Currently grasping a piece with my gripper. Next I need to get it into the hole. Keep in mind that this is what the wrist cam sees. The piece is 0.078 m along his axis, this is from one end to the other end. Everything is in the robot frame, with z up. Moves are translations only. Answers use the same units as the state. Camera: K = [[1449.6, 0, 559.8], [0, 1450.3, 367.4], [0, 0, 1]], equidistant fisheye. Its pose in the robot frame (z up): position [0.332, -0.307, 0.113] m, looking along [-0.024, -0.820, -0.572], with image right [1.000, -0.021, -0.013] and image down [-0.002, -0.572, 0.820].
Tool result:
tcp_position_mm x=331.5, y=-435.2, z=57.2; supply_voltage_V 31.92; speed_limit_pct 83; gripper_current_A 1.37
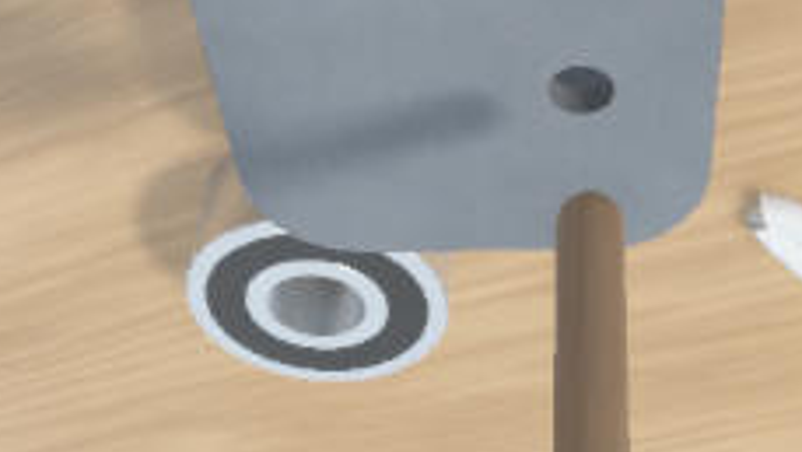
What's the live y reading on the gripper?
-435.2
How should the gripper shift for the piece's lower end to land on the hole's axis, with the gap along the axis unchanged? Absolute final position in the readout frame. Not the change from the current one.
x=330.5, y=-436.0, z=57.2
